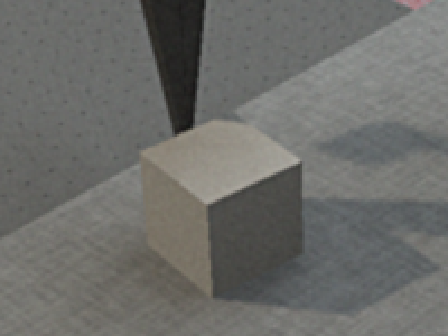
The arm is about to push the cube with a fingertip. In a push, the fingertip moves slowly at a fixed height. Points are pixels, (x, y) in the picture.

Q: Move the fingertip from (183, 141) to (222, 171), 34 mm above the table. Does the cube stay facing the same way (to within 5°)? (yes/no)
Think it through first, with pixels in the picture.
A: In the picture, it goes mostly right.
The center of mass is at (222, 203). Projected to the push's height, it's at (222, 193).
The push's line passes above the center of mass.
Pushing right, above the center of mass, turns it clockwise.
Answer: no
